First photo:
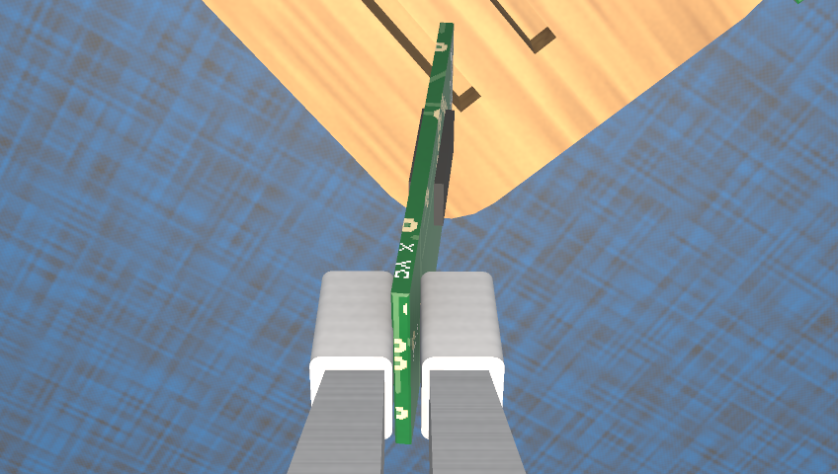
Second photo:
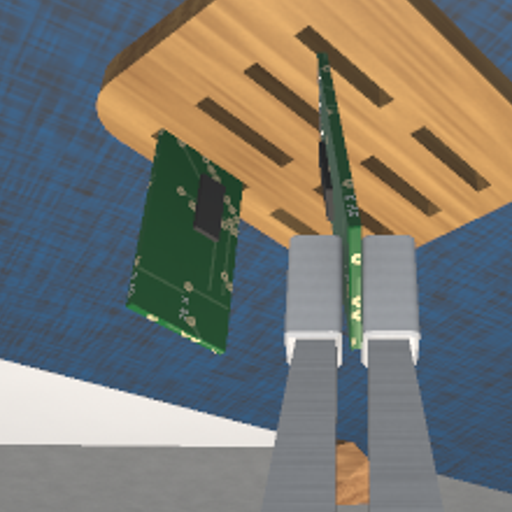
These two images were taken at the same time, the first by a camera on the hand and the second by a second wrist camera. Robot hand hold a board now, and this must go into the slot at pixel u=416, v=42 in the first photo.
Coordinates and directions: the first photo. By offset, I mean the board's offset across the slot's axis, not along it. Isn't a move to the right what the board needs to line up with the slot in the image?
No
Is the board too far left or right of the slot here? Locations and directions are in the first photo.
right
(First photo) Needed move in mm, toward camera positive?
3.0 mm
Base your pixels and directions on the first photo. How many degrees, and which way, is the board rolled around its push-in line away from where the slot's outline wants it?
41° clockwise.
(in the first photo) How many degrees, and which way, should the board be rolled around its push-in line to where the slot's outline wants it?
41° counterclockwise.
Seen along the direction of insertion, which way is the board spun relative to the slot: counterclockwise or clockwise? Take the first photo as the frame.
It's spun clockwise.
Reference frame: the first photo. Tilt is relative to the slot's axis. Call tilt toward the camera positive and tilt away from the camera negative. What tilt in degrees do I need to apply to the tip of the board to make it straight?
-13°
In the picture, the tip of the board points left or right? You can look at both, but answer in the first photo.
right
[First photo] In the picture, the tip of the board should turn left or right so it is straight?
left
